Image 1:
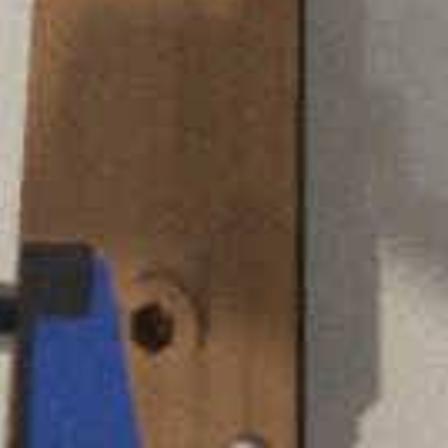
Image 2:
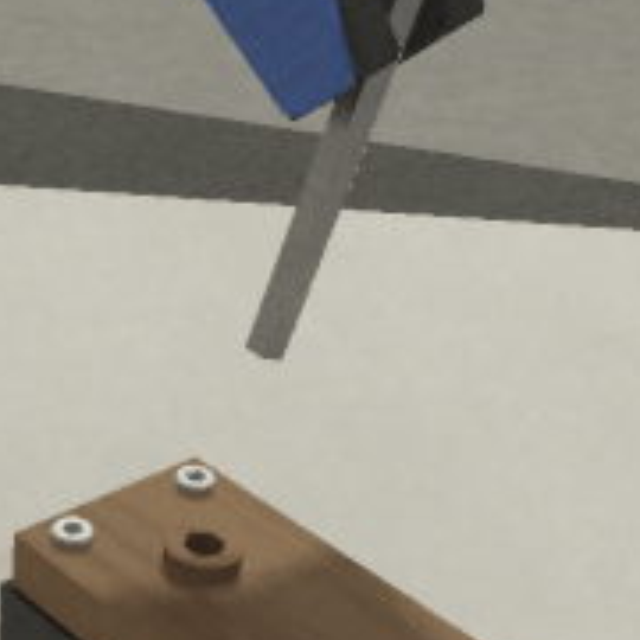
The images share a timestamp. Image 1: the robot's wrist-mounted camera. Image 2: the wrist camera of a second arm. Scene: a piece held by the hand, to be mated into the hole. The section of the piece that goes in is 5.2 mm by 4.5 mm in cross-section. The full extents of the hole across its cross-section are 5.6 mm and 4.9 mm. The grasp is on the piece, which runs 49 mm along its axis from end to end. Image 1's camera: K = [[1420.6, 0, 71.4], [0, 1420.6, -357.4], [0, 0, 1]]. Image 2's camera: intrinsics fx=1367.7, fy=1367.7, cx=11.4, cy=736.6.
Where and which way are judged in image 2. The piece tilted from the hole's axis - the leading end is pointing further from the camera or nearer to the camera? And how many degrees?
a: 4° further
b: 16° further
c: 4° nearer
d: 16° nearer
c
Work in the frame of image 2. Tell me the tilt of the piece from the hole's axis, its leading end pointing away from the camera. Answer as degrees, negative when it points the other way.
-4
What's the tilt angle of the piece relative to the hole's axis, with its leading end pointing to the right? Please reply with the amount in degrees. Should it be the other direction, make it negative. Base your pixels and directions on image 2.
-10
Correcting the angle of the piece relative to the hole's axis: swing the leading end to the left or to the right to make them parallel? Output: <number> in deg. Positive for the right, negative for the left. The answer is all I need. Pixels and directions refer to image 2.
10
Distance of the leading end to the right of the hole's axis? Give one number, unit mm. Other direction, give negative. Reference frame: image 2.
3
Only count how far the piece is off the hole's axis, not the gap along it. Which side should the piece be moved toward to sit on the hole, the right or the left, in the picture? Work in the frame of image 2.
left
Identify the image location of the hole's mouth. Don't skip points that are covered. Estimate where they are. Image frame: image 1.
(153, 327)
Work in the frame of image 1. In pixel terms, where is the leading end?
(104, 323)
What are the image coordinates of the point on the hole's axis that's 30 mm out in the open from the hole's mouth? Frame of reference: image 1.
(122, 356)
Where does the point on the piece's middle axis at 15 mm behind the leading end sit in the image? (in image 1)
(54, 320)
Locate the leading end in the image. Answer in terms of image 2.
(264, 351)
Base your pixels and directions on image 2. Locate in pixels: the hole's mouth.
(204, 543)
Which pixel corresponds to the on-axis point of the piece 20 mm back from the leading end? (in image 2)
(330, 178)
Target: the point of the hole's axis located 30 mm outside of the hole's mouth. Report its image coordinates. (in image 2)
(239, 327)
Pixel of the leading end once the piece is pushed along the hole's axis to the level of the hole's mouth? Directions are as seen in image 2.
(229, 547)
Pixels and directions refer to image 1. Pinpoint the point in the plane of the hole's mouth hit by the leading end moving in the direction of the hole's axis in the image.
(135, 302)
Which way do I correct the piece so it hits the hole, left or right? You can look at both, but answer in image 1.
right
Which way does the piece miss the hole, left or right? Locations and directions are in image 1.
left
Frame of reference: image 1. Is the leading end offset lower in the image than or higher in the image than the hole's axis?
Higher
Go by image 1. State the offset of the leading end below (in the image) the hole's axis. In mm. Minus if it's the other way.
-3
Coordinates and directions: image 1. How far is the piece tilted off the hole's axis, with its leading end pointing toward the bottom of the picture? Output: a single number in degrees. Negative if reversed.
5
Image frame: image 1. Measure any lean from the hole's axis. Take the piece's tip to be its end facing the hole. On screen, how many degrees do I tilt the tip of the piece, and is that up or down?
5°, up
